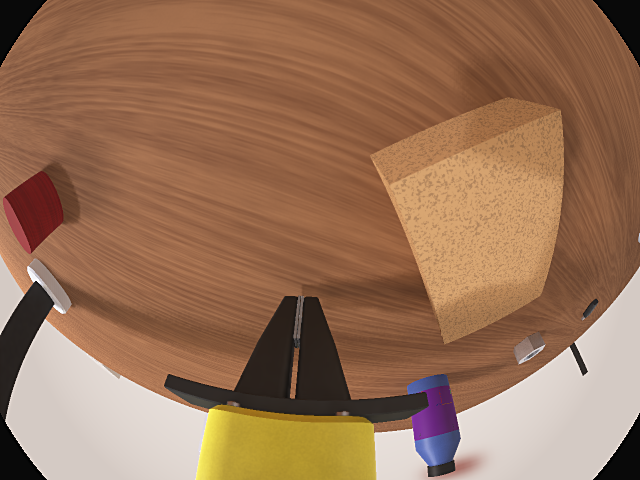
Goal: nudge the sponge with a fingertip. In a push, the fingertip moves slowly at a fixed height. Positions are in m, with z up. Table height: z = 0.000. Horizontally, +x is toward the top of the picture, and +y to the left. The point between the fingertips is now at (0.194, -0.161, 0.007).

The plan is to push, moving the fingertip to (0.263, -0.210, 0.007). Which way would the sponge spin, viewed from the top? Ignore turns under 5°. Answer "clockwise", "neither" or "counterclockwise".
clockwise

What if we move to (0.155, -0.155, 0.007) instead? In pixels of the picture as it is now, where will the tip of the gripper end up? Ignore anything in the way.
(296, 339)

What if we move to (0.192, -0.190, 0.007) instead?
(360, 304)

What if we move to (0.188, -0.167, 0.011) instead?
(313, 316)
